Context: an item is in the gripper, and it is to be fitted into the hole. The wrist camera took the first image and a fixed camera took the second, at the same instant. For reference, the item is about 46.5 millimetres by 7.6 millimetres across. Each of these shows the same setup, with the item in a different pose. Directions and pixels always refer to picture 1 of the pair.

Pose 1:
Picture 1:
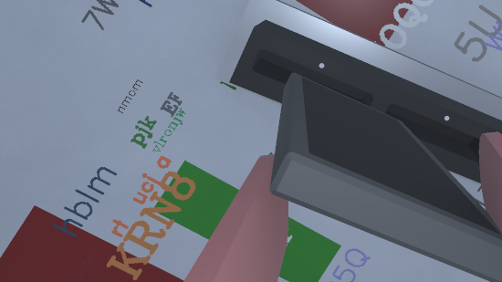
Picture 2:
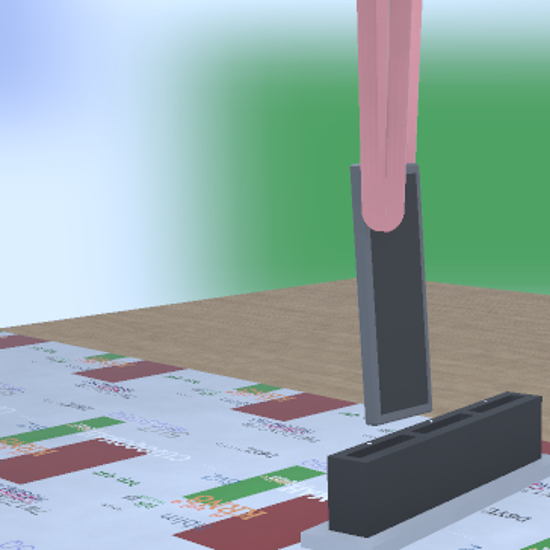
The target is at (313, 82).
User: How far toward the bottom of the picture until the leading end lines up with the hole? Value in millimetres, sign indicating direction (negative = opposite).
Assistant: -7.2

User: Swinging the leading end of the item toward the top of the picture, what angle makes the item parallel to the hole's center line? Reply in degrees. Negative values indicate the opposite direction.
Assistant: 3.2

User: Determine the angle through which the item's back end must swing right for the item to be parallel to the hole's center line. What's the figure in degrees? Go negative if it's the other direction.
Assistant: -4.1

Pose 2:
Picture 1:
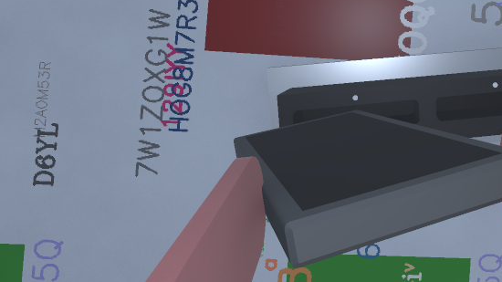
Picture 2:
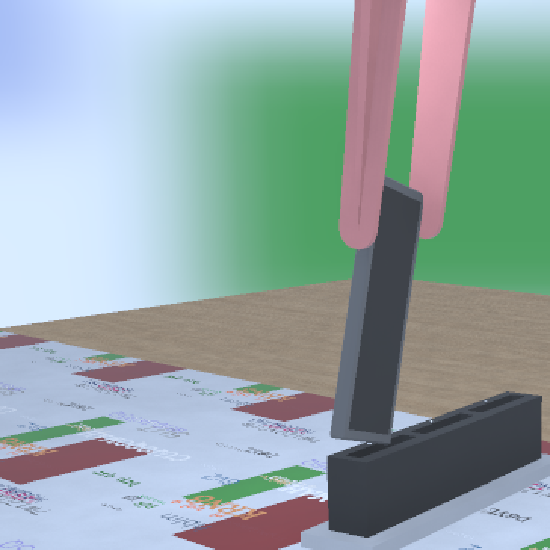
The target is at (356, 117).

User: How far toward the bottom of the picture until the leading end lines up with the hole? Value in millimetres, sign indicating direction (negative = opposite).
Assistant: -4.7

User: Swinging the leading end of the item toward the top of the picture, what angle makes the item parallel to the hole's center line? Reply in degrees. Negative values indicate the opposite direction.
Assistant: 2.3

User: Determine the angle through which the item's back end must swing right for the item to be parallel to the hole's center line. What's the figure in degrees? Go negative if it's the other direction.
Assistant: -16.5

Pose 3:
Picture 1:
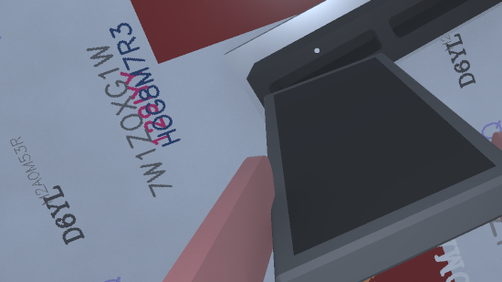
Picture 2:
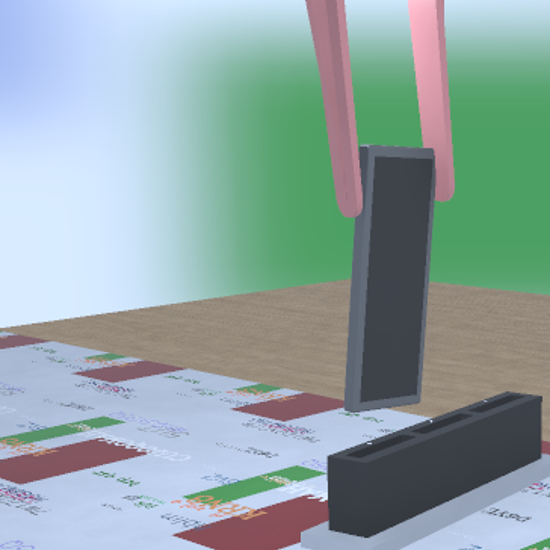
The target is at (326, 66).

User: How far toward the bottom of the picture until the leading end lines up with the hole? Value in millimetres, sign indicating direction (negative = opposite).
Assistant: -2.5

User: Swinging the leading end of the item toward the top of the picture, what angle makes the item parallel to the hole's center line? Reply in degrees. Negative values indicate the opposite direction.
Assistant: -1.3

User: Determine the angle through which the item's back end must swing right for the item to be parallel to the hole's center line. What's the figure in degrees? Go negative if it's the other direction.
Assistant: -4.5

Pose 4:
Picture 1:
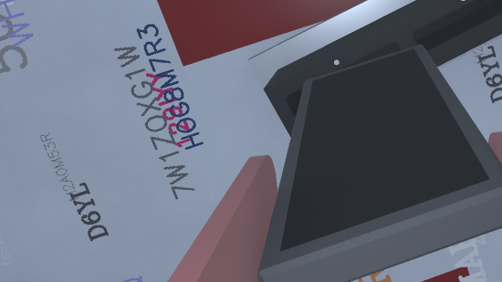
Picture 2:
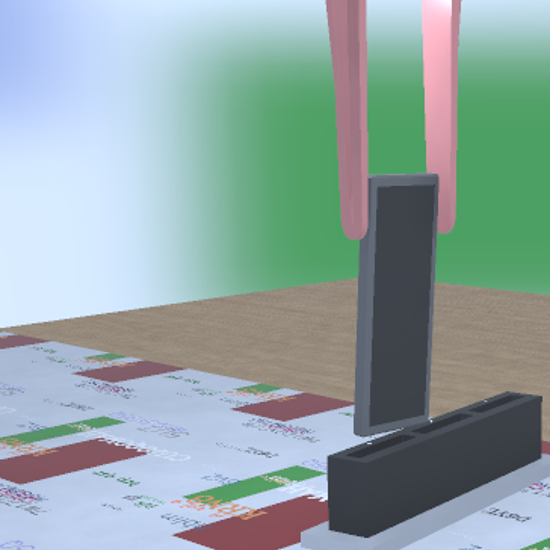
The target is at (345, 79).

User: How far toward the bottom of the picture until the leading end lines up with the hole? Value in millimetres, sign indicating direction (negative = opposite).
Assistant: 4.5

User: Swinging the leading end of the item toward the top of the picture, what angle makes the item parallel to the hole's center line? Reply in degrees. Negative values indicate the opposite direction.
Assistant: -2.5

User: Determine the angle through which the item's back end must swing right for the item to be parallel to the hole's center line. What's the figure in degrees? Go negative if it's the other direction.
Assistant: -2.2
